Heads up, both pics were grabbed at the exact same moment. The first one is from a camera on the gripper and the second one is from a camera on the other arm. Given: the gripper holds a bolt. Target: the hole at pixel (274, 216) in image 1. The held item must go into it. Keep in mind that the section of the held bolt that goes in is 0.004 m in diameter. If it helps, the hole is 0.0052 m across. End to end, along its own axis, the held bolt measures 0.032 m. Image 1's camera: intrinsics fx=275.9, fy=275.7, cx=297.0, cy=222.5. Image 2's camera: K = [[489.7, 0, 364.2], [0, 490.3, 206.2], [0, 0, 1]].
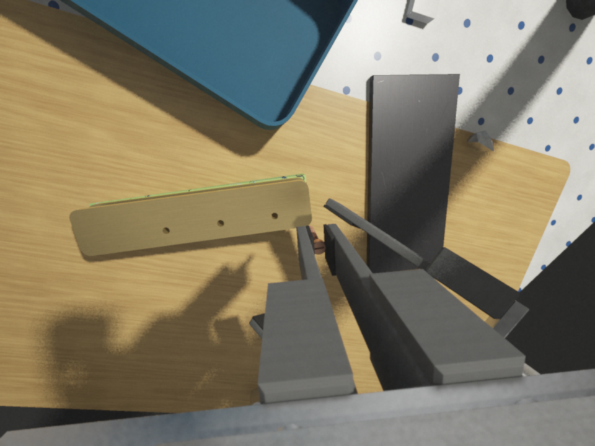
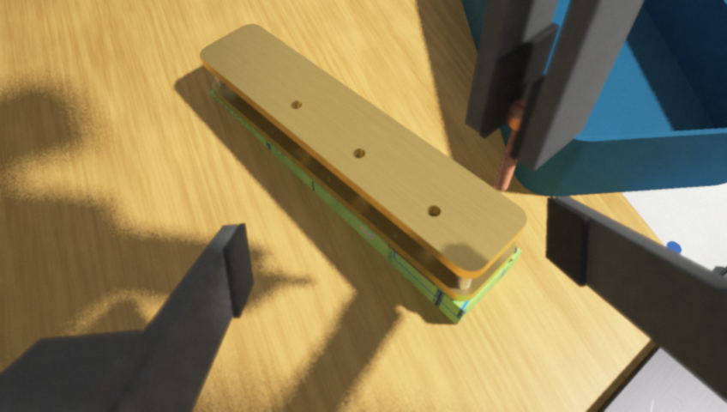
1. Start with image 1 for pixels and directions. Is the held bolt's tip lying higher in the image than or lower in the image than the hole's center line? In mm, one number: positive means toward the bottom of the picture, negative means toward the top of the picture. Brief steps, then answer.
Tip at (310, 228), hole at (274, 216)
Gap along the axis ≈ 38.5 mm
Pushed straight in, it lands at (305, 213)
Its miss has a component of 1.9 px toward the top of the picture
Scale that way ≈ 1.29 px/mm
Offset = 1.9 / 1.29 = 1.5 mm
Final answer: -1.5

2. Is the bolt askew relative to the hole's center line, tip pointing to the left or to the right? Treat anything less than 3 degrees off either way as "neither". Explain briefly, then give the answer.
Tip at (310, 228)
30 mm back along its center line: (318, 247)
If it were straight, that would be at (316, 244)
The difference has a component of 2.4 px to the right
At about 1.92 px/mm, that's 2.4 / 1.92 = 1.2 mm
Its rear end leans asin(1.2 / 30) = 2° that way, so its tip points to the left
Final answer: neither

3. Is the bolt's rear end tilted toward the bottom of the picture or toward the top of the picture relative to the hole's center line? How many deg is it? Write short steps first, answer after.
Tip at (310, 228)
30 mm back along its center line: (318, 247)
If it were straight, that would be at (316, 244)
The difference has a component of 2.1 px toward the bottom of the picture
At about 1.82 px/mm, that's 2.1 / 1.82 = 1.2 mm
Its rear end leans asin(1.2 / 30) = 2° that way, so its tip points toward the top of the picture
Final answer: 2 degrees down
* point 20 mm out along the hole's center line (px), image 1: (273, 223)
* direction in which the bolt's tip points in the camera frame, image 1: [-0.10, -0.30, 0.95]
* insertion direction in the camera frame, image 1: [-0.06, -0.27, 0.96]
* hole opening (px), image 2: (434, 211)
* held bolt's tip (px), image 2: (500, 185)
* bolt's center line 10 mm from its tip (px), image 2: (507, 165)
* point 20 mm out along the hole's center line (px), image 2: (438, 178)
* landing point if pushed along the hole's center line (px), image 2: (480, 251)
